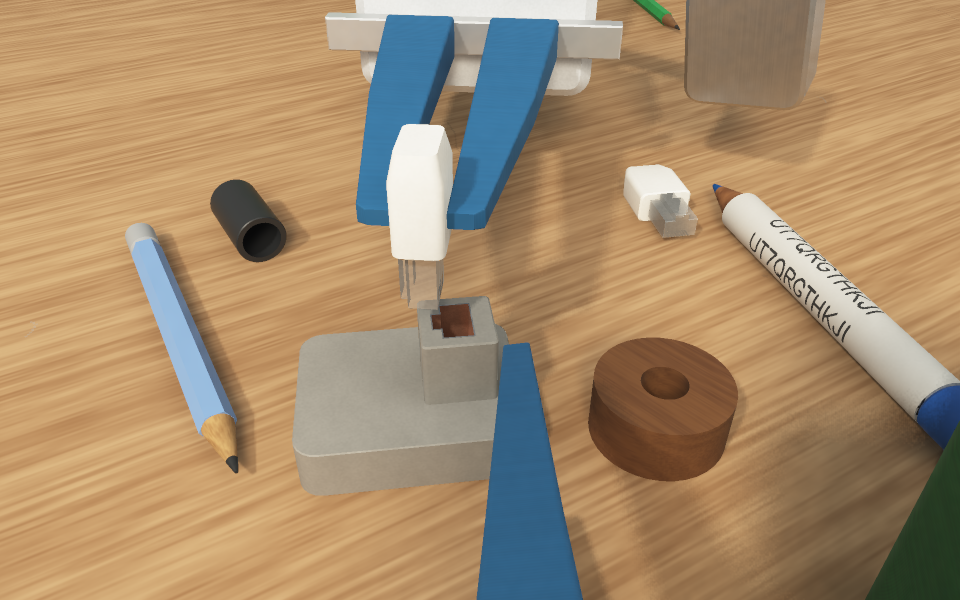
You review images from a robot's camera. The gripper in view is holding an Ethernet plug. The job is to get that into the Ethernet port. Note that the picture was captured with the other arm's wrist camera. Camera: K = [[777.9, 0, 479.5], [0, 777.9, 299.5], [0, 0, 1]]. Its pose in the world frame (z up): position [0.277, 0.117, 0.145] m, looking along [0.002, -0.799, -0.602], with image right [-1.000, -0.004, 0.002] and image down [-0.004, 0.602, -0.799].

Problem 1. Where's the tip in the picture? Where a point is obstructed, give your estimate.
(426,294)
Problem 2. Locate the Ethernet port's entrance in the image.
(456,320)
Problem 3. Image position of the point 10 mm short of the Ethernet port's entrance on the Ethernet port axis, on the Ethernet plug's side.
(455,285)
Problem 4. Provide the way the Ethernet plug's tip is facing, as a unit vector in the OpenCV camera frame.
[0.00, 0.80, 0.60]
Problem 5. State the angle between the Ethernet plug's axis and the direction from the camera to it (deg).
54°
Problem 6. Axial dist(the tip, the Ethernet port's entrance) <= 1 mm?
No
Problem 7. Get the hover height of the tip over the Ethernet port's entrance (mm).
8 mm
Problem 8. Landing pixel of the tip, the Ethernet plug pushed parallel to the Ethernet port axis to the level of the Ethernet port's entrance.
(427,321)
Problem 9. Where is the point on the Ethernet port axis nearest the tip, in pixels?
(455,292)
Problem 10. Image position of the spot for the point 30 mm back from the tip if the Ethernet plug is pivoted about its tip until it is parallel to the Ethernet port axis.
(420,176)
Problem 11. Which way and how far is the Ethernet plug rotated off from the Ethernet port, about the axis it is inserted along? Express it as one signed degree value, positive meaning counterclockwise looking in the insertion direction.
-12°
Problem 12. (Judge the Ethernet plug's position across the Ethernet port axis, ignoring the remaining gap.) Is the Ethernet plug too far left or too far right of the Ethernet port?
left
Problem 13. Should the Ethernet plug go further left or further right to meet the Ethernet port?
right
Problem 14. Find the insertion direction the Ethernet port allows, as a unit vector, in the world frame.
[0.00, 0.00, -1.00]
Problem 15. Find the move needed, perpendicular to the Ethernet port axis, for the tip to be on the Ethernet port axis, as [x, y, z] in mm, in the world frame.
[-6.6, -0.5, 0.0]
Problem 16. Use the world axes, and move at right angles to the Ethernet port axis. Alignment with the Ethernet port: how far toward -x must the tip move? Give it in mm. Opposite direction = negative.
7
